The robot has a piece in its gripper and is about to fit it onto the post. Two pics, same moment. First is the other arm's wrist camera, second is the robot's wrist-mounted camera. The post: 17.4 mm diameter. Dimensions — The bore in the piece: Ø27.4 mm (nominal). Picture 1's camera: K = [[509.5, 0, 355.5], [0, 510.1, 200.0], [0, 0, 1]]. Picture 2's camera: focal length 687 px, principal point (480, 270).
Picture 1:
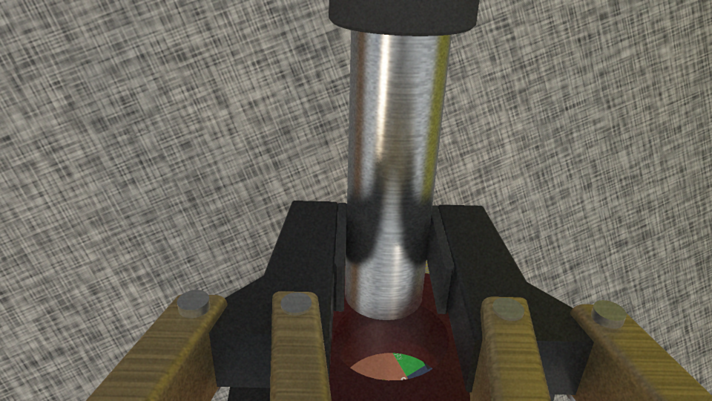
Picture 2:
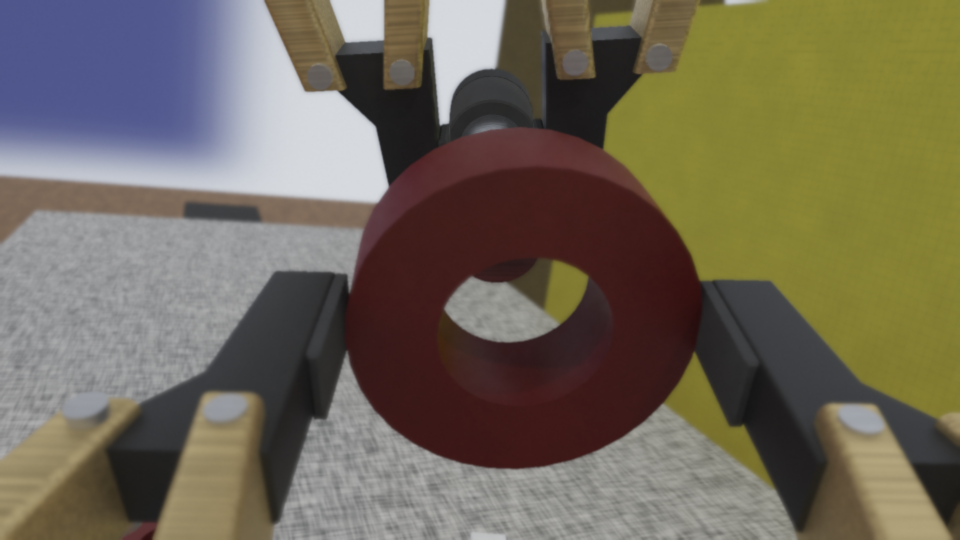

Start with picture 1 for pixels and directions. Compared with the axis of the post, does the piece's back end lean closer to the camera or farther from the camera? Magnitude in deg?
0 deg

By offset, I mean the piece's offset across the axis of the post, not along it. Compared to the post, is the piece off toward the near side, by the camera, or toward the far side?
Toward the far side, 1 mm.

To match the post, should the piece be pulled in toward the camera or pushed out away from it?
Pulled in

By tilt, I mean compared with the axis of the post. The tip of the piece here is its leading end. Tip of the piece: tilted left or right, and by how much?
Left by 4°

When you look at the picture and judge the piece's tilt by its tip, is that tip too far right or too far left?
The tip is too far left.

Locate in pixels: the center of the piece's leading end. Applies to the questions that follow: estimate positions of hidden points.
(390, 335)

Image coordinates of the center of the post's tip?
(383, 293)

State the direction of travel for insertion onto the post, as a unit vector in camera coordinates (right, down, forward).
[0.03, -0.88, -0.47]

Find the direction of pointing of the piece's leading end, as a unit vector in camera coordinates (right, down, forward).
[-0.04, -0.89, -0.46]

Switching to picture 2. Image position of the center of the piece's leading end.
(512, 278)

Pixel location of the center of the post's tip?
(497, 244)

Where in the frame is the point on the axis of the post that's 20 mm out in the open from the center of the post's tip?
(499, 297)

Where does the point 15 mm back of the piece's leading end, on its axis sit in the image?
(522, 323)

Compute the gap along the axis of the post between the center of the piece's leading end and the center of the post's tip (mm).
13 mm

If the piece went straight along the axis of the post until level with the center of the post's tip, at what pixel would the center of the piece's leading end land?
(509, 245)

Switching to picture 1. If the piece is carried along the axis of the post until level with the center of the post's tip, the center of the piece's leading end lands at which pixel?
(394, 293)
